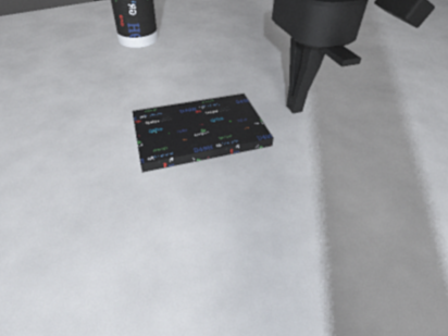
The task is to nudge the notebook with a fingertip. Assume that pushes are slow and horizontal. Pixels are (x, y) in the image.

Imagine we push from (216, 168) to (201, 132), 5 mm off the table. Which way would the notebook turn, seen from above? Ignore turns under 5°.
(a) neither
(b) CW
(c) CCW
a
